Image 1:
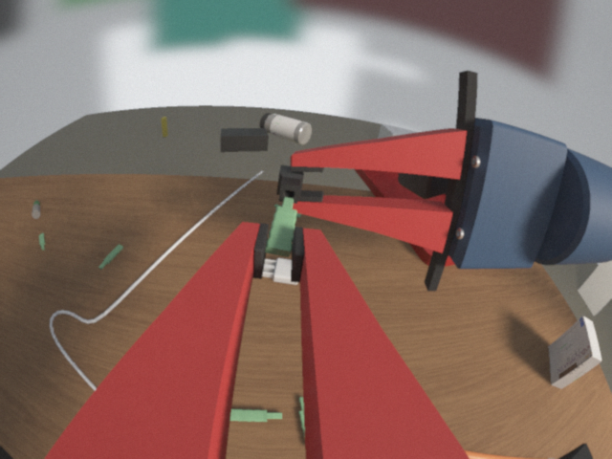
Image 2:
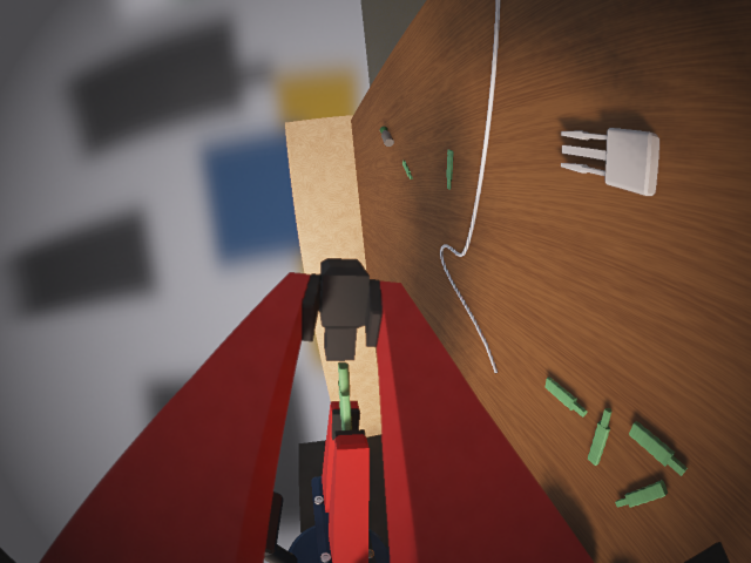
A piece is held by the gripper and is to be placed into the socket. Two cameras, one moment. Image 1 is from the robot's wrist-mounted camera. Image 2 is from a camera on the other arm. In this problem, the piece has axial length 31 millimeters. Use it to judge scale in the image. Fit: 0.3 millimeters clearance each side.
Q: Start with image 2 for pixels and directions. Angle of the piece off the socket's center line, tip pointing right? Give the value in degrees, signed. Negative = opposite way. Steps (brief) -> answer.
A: Tip at (342,365)
20 mm back along its center line: (345,414)
If it were straight, that would be at (339,417)
The difference has a component of 5.7 px right
At about 3.26 px/mm, that's 5.7 / 3.26 = 1.7 mm
Its back end leans asin(1.7 / 20) = 5° that way, so its tip points left
So: -5

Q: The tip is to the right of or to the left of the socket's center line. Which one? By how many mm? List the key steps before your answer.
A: Tip at (342,365), socket at (338,353)
Gap along the axis ≈ 4.0 mm
Pushed straight in, it lands at (342,353)
Its miss has a component of 4.2 px right
Scale that way ≈ 3.79 px/mm
Offset = 4.2 / 3.79 = 1.1 mm
So: 1.1 mm right

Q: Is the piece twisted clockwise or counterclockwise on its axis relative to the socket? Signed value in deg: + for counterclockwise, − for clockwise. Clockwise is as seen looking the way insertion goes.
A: -3

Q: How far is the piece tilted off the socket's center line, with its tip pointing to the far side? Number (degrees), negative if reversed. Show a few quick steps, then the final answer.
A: Tip at (342,365)
20 mm back along its center line: (345,414)
If it were straight, that would be at (339,417)
The difference has a component of 3.2 px to the far side
At about 2.2 px/mm, that's 3.2 / 2.2 = 1.5 mm
Its back end leans asin(1.5 / 20) = 4° that way, so its tip points to the near side
So: -4
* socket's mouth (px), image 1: (289,193)
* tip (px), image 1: (288,200)
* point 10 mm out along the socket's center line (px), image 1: (288,203)
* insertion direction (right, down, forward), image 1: [-0.05, -0.47, 0.88]
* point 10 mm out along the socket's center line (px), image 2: (337,382)
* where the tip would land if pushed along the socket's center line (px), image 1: (288,196)
